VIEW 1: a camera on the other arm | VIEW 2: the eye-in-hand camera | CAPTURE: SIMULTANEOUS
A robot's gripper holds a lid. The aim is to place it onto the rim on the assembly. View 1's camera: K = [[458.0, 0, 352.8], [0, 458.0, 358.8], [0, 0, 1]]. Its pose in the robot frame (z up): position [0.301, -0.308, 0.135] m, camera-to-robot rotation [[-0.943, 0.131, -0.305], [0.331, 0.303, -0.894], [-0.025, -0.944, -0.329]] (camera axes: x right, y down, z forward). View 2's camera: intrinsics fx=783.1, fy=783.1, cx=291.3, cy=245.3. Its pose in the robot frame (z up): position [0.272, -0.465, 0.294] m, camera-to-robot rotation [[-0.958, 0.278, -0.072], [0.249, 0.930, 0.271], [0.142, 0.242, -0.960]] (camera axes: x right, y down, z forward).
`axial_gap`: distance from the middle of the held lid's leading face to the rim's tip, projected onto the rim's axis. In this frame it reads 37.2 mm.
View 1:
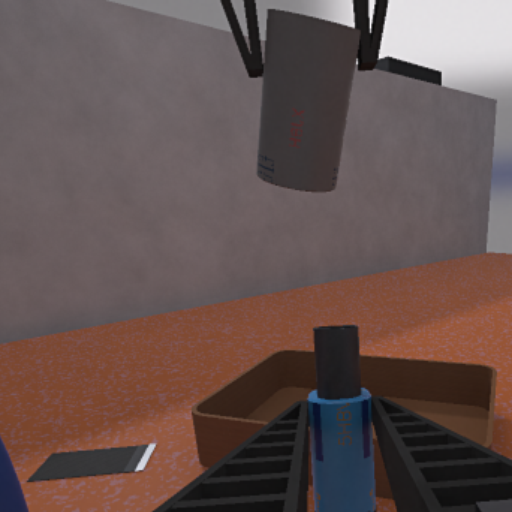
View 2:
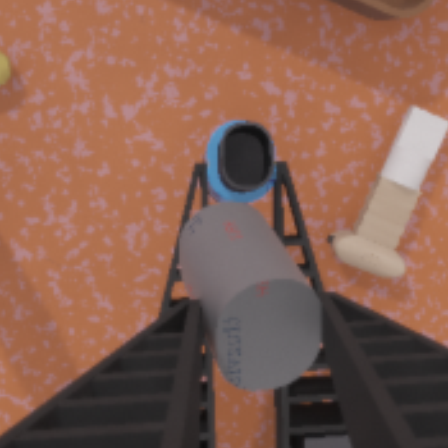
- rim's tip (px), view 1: (335, 327)
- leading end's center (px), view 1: (296, 178)
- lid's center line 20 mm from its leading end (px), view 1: (307, 83)
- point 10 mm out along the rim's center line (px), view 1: (333, 293)
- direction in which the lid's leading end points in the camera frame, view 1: [-0.18, 0.83, 0.53]
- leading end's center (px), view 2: (224, 251)
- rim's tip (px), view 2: (247, 155)
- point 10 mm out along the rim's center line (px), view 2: (250, 152)
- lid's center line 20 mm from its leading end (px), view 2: (252, 303)
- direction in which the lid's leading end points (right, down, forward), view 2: [-0.32, -0.46, 0.83]
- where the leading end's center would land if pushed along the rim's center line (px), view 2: (217, 245)
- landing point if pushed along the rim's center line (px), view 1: (306, 333)

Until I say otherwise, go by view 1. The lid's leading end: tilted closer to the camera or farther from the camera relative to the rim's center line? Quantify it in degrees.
26.5° farther

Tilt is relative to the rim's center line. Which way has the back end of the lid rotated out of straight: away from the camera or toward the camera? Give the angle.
Toward the camera, 26.5°

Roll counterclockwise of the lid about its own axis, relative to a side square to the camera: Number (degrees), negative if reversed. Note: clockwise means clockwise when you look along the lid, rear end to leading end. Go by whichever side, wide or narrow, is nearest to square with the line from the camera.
1.4

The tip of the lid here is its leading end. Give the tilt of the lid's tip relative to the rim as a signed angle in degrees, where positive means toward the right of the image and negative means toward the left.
-11.3°

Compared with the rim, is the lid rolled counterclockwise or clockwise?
counterclockwise

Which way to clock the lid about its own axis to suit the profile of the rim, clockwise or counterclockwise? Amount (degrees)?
3.5° clockwise

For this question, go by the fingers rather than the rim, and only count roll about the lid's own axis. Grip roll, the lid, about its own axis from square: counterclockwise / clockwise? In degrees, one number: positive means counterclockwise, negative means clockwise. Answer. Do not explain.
-1.8

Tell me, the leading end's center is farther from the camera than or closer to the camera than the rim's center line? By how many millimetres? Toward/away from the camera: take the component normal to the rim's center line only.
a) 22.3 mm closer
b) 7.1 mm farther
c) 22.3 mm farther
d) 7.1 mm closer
a

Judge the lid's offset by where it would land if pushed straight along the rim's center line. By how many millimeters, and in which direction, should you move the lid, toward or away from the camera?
22.3 mm away from the camera

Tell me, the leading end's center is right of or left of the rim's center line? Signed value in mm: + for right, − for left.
-8.1

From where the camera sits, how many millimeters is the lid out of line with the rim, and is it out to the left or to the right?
8.1 mm, to the left
